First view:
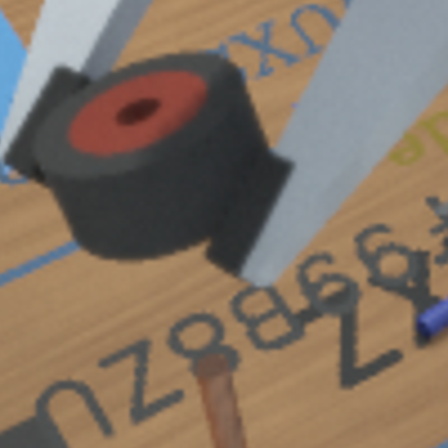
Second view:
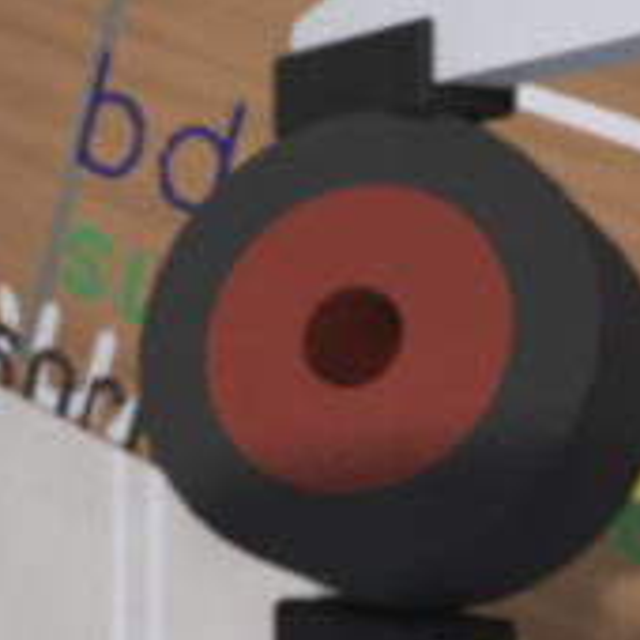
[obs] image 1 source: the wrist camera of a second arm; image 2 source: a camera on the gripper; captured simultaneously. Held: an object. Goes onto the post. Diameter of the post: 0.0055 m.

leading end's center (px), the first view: [174, 197]
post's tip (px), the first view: [211, 366]
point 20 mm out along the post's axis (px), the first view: [190, 275]
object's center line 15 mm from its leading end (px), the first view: [139, 114]
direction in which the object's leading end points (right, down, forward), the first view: [0.26, 0.81, 0.52]
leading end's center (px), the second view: [438, 394]
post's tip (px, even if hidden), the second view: [540, 440]
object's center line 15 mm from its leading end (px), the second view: [354, 339]
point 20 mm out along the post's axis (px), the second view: [460, 434]
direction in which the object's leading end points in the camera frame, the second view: [0.60, 0.25, 0.76]
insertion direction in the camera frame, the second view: [0.60, 0.04, 0.80]
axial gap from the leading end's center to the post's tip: 32 mm
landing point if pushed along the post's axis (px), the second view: [573, 410]
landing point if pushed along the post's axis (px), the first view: [210, 350]
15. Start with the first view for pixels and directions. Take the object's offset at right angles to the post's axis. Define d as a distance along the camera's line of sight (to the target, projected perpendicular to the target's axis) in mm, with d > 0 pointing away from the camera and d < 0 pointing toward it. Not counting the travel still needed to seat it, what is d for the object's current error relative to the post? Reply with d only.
4
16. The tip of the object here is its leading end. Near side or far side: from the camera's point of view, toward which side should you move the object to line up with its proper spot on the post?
Near side
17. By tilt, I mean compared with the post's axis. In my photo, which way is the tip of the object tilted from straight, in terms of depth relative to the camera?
Toward the camera
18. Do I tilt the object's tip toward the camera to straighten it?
No.
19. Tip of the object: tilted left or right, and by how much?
Right by 9°
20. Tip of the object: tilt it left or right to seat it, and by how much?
Left by 9°
